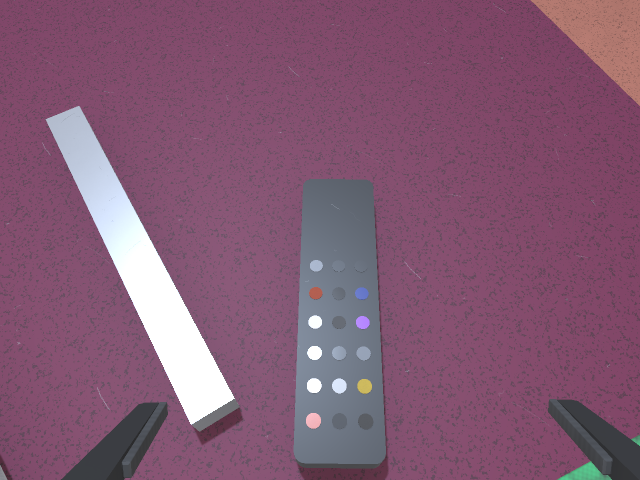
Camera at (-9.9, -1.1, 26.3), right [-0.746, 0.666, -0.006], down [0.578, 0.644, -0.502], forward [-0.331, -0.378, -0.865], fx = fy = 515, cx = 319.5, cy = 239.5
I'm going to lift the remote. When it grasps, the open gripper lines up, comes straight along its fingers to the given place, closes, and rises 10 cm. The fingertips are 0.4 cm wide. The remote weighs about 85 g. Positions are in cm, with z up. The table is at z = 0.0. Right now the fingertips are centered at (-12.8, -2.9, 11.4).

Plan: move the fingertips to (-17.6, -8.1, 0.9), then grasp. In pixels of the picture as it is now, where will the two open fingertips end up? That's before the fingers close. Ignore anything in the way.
(241, 312) and (444, 311)

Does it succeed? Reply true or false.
true

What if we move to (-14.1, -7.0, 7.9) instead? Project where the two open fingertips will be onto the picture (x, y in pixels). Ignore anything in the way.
(161, 320) and (443, 318)

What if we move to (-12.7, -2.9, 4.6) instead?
(211, 446) and (482, 444)

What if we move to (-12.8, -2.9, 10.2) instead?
(178, 416) and (532, 414)
